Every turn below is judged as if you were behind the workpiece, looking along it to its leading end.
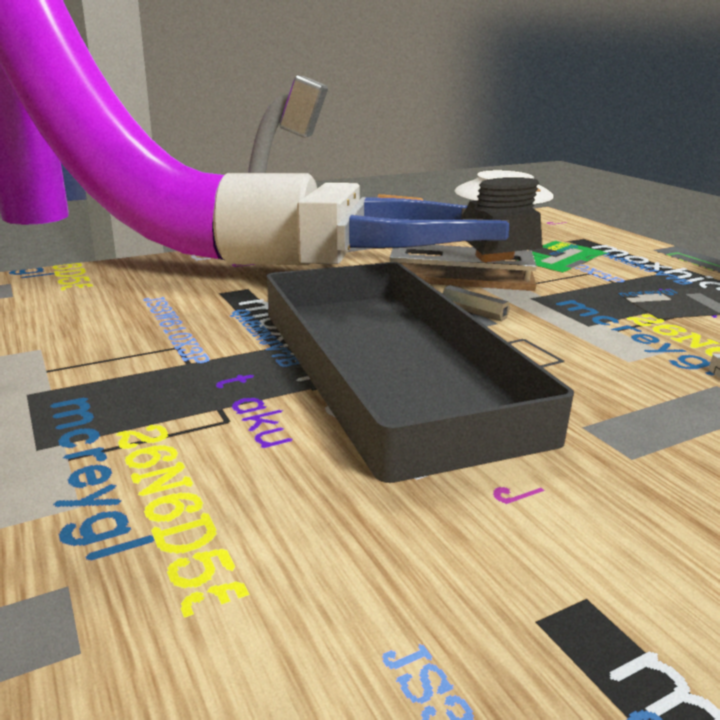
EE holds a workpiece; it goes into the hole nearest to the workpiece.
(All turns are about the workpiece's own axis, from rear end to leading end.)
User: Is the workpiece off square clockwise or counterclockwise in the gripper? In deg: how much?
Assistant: 31° counterclockwise
